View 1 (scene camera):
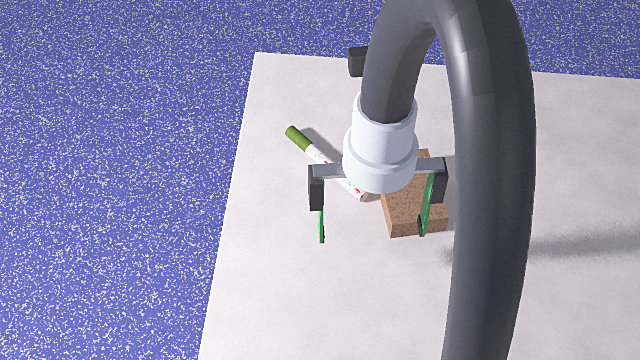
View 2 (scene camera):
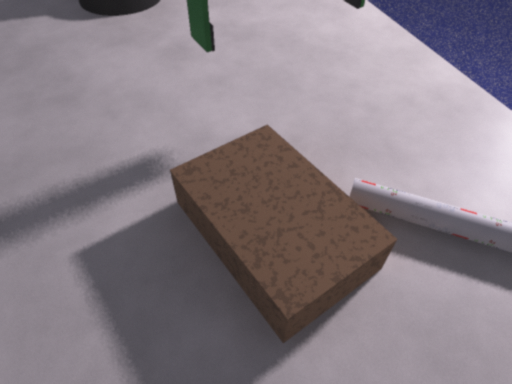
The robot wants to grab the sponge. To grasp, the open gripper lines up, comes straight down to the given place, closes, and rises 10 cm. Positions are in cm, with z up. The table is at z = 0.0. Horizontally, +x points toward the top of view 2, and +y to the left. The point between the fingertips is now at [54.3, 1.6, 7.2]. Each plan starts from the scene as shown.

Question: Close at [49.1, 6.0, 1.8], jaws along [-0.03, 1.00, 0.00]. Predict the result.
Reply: A finger catches its edge, and pushes it aside.

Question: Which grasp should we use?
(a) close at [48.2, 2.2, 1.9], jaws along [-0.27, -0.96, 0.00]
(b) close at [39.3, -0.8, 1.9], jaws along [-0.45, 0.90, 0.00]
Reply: (b)

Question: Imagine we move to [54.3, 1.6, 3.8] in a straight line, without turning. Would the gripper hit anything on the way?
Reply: No.

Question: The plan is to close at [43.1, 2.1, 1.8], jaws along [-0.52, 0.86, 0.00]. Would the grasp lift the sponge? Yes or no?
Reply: Yes

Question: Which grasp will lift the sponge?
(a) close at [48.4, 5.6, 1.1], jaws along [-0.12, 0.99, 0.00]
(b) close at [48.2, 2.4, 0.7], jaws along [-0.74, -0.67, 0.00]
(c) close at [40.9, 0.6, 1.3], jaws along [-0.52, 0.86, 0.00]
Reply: (c)

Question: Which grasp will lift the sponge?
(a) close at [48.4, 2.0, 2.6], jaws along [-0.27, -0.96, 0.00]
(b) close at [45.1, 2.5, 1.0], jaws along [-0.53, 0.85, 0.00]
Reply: (b)

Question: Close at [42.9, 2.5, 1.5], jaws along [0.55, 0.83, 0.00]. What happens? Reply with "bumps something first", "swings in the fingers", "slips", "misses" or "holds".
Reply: bumps something first

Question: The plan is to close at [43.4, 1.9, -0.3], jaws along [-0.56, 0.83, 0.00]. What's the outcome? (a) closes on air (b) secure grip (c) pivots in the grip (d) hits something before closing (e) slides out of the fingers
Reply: d
